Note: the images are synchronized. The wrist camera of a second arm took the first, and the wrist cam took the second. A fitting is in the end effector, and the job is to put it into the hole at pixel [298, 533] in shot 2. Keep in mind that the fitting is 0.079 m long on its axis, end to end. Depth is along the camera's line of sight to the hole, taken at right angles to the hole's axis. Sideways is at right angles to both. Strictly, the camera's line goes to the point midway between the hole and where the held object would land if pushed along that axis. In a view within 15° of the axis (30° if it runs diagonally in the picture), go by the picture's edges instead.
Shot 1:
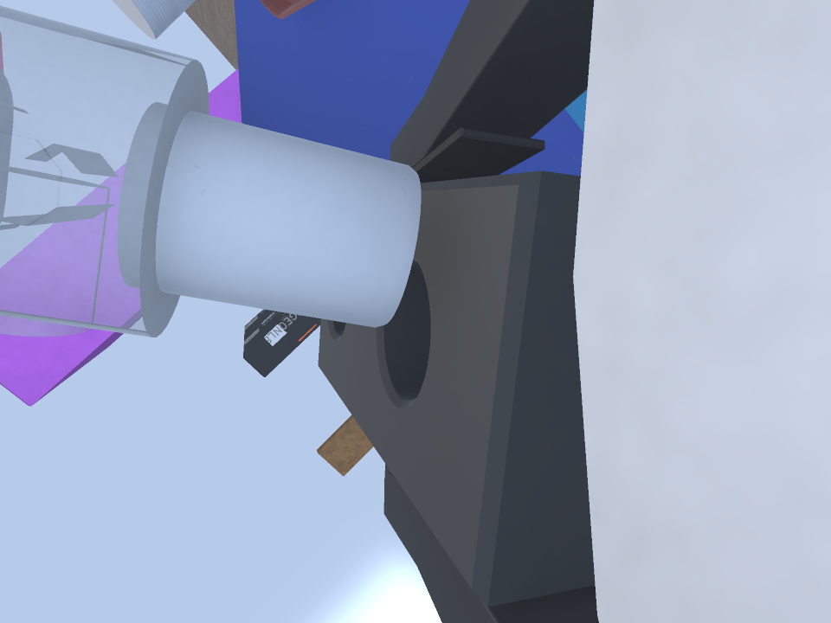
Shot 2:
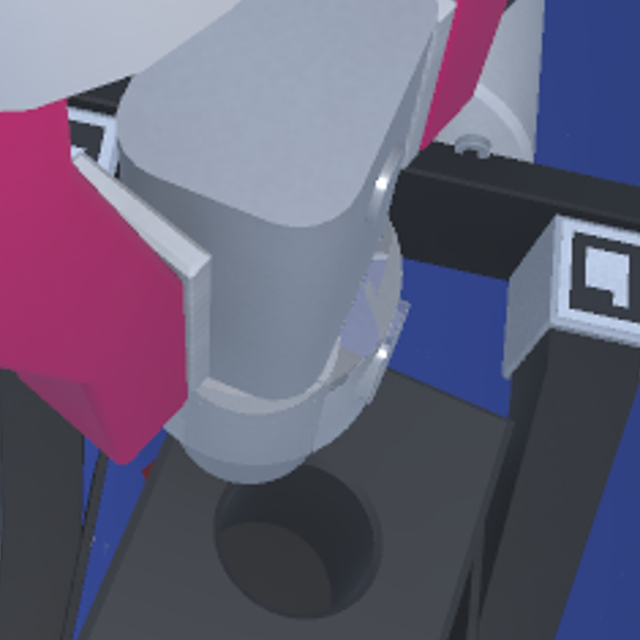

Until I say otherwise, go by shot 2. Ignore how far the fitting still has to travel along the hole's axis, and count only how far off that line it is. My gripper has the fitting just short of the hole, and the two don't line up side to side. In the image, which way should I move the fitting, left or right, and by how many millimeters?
Right, 12 mm
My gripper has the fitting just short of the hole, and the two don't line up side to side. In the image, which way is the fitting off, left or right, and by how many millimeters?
Left, 12 mm
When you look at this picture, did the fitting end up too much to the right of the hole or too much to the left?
left
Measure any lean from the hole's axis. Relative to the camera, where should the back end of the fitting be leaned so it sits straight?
Away from the camera
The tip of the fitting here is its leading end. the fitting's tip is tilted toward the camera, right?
no
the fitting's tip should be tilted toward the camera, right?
yes
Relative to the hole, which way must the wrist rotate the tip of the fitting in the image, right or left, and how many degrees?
Left, 6 degrees
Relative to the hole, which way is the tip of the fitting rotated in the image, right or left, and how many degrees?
Right, 6 degrees
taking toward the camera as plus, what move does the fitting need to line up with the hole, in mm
+8 mm
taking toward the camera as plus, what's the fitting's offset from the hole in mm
-8 mm
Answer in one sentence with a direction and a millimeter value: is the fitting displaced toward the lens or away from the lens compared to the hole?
It is displaced 8 mm away from the lens.
